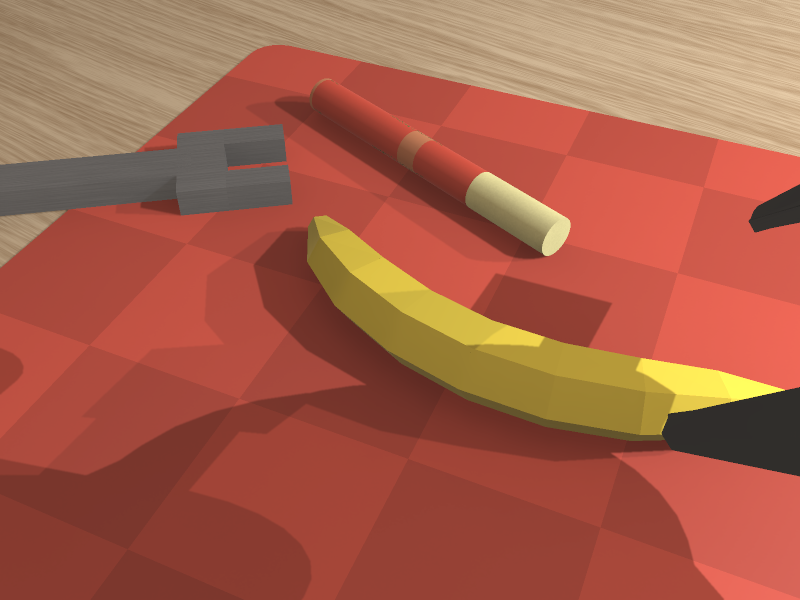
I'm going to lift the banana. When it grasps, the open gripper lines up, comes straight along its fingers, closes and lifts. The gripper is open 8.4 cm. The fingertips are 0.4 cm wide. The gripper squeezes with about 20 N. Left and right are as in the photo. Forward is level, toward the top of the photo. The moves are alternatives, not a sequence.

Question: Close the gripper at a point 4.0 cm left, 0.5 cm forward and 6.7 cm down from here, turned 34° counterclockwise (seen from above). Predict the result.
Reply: A finger hits the table on the way in.

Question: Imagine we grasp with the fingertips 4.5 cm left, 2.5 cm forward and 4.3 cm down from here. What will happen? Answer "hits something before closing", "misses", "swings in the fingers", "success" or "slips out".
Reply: success

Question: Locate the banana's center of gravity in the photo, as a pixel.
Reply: (492, 344)

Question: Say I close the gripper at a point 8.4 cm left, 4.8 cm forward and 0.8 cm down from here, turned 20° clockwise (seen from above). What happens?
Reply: The fingers miss it, and close on air.

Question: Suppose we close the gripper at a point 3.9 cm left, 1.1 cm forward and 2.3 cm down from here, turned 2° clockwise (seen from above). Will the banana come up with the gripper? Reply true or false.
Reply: false
